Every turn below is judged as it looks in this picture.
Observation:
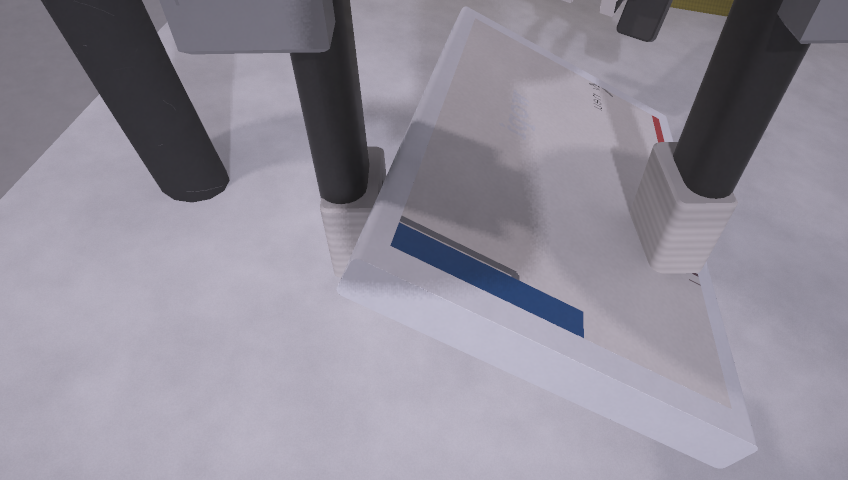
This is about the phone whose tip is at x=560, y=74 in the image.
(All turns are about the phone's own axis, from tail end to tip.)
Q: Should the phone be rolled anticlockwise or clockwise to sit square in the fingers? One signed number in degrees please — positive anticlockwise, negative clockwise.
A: 26
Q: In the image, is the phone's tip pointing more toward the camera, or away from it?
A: away
